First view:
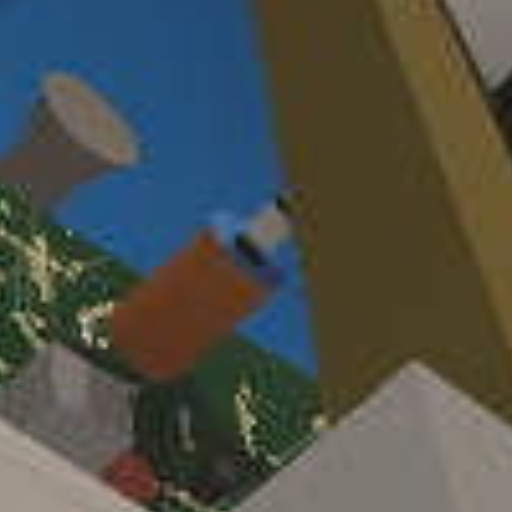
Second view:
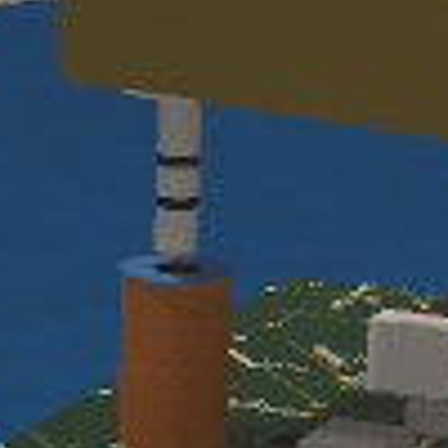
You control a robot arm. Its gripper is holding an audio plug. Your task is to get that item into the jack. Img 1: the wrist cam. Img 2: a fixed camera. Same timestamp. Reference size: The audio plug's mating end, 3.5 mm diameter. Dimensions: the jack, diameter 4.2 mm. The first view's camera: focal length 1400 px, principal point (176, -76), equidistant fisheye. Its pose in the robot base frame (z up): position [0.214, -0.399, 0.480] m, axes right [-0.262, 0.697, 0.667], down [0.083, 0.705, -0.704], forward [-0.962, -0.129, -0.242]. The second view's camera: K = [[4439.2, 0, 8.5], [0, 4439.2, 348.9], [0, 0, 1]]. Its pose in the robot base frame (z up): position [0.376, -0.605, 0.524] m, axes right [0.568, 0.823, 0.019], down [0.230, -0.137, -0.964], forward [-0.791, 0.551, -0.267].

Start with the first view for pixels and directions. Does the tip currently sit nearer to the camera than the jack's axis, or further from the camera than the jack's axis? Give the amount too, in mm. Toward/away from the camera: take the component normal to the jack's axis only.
Nearer, 0.1 mm

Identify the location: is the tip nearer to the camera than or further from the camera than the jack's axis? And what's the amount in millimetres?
Nearer, 0.1 mm

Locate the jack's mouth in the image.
(248, 250)

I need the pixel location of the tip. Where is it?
(255, 240)

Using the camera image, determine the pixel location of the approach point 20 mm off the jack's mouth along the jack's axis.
(400, 107)

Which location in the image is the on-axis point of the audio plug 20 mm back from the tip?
(409, 96)

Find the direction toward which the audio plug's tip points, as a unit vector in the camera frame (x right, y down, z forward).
[-0.67, 0.70, 0.24]

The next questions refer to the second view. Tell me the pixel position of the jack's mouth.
(177, 268)

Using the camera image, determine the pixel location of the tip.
(175, 254)

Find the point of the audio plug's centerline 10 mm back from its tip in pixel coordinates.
(179, 136)

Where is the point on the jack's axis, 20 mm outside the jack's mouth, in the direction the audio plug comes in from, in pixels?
(184, 32)

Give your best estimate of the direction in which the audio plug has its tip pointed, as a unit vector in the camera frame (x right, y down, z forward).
[-0.02, 0.97, 0.26]

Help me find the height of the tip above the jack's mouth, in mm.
1.2 mm

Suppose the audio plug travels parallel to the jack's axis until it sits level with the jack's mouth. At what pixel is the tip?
(175, 269)

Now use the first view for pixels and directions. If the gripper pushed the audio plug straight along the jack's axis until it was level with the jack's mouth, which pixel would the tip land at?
(246, 248)

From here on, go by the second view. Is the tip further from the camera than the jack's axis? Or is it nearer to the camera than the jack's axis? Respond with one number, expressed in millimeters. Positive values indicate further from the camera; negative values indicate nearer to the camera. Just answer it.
-0.2
